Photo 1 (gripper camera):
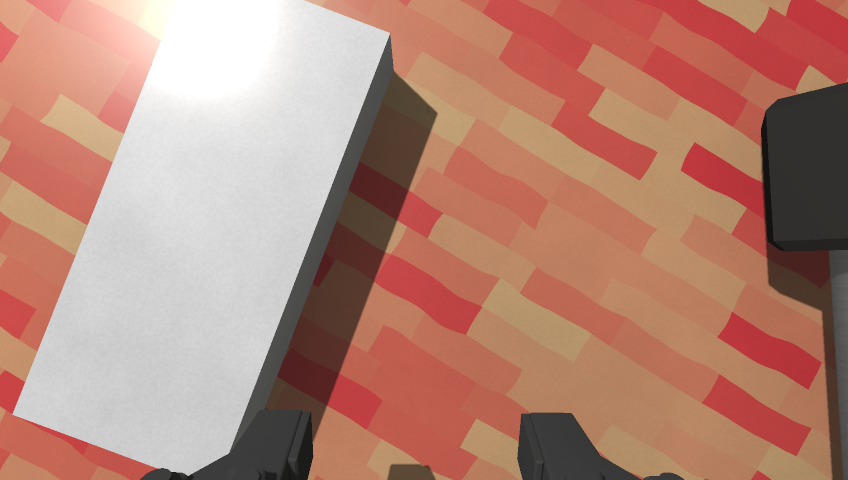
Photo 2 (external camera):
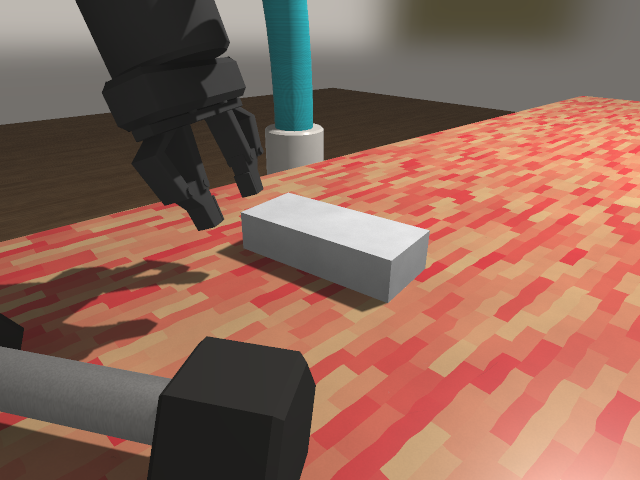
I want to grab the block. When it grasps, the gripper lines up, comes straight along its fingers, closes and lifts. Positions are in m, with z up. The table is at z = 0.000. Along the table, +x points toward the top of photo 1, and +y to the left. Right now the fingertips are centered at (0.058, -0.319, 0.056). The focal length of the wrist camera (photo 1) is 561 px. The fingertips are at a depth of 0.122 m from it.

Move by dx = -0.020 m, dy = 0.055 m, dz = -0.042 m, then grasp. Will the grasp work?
No

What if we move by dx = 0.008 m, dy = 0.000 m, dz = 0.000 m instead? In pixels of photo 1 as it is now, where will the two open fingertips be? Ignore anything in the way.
(312, 397) and (518, 400)

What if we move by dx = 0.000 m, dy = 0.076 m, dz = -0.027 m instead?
(38, 403) and (212, 405)
